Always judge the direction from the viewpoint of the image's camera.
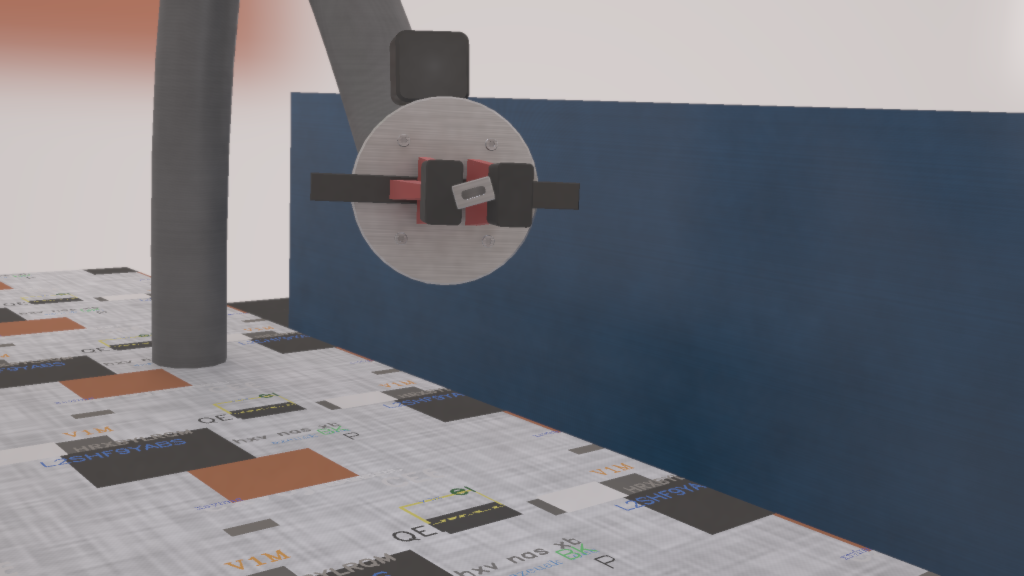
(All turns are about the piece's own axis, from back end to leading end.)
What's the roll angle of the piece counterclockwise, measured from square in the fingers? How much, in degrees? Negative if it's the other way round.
17.7
